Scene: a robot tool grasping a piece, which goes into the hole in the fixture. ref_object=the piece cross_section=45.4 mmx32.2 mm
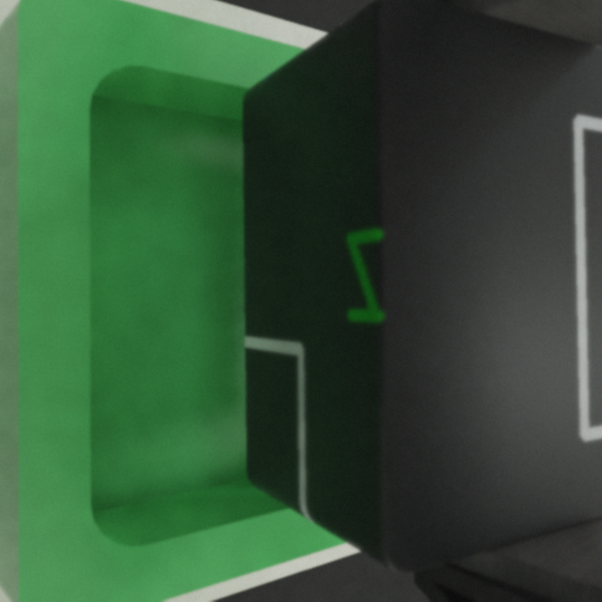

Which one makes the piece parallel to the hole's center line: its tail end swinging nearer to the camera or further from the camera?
further
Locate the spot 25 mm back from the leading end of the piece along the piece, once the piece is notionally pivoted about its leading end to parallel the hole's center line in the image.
[532, 284]
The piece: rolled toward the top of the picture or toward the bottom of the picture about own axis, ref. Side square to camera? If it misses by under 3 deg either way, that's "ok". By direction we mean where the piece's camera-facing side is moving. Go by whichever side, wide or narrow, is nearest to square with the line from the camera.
ok
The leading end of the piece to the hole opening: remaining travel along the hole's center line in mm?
8 mm
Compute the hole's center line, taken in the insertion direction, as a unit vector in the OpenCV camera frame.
[-0.66, 0.01, 0.75]
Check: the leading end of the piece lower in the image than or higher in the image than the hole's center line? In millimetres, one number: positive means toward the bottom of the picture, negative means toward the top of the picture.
-2
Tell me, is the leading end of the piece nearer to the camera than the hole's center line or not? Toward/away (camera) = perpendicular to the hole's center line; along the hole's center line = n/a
no
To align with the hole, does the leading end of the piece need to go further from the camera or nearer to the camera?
nearer
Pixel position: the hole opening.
[257, 302]
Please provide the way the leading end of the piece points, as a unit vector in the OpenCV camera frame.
[-0.55, 0.02, 0.83]
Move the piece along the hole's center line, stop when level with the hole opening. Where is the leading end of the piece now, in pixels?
[328, 285]
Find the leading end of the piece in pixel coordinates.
[368, 285]
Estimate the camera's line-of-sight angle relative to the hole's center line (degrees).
29.6 deg
